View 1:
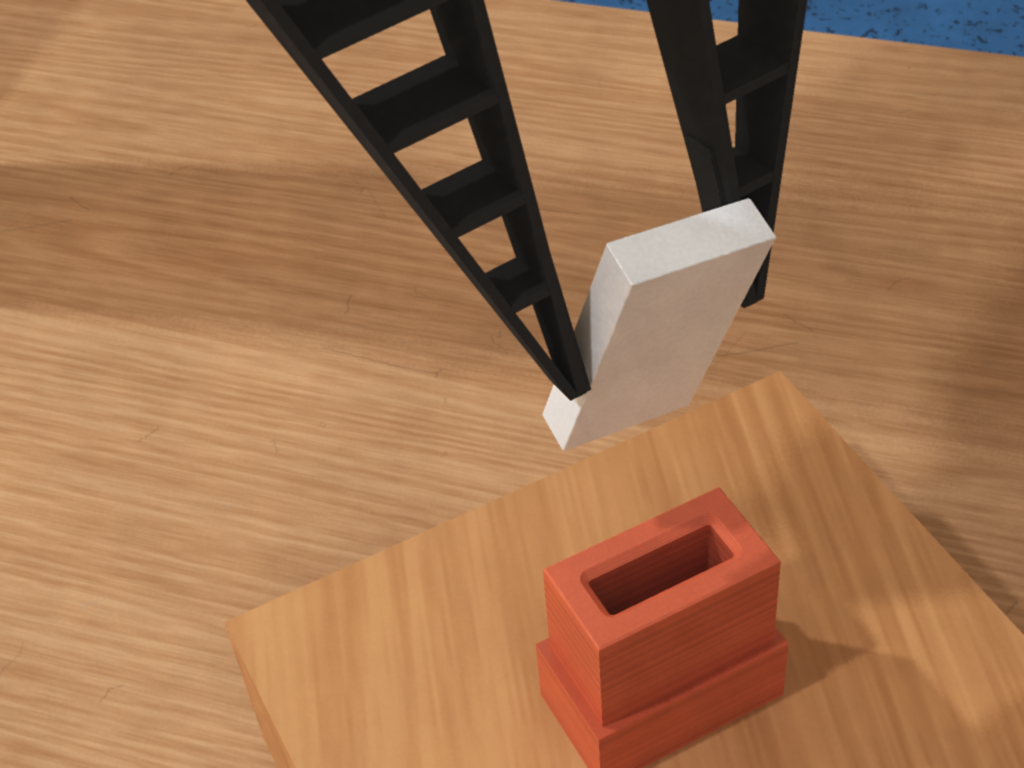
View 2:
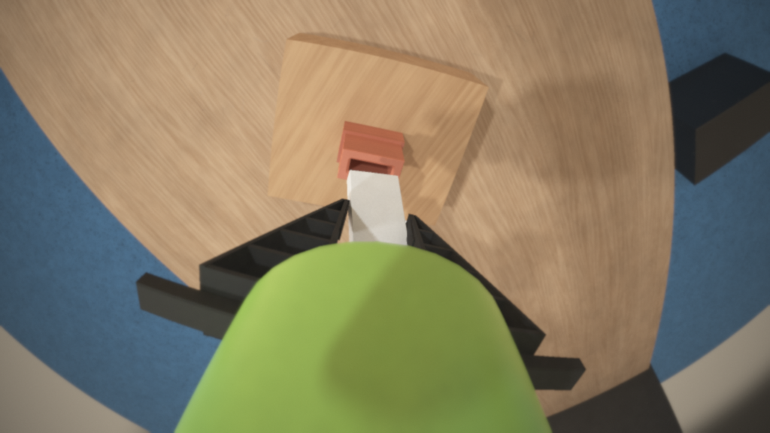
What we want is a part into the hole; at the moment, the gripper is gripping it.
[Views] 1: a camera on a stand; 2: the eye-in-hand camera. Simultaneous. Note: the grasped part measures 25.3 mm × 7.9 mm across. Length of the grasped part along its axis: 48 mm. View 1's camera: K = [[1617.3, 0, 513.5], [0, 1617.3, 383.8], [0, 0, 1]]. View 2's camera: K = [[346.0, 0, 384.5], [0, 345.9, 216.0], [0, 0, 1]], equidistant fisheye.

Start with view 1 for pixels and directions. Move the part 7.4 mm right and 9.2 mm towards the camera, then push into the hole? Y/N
No. Swing the part's tail end 14° left and 11° away from the camera, pivoting on its tip. Then make that move, and push it straight in.
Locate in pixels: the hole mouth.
(661, 564)
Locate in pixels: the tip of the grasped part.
(616, 409)
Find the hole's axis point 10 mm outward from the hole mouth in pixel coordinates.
(661, 530)
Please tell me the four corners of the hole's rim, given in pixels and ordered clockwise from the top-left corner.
(586, 577), (709, 518), (735, 551), (610, 611)
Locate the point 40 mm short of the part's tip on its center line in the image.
(677, 273)
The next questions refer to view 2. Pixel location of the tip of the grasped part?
(372, 178)
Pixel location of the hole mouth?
(370, 169)
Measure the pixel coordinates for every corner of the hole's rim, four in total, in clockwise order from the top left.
(350, 159), (392, 167), (389, 180), (347, 172)
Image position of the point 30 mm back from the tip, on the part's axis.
(377, 225)
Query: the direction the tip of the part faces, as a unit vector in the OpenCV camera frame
[-0.09, -0.80, 0.60]
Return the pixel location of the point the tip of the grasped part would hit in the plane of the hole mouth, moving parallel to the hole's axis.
(371, 152)
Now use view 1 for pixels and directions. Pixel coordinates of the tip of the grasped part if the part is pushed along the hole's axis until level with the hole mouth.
(620, 524)
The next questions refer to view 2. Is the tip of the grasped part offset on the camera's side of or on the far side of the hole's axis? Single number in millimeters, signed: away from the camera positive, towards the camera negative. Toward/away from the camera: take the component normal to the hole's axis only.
-11.8
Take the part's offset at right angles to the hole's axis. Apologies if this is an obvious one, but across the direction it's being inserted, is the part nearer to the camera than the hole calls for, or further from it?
nearer
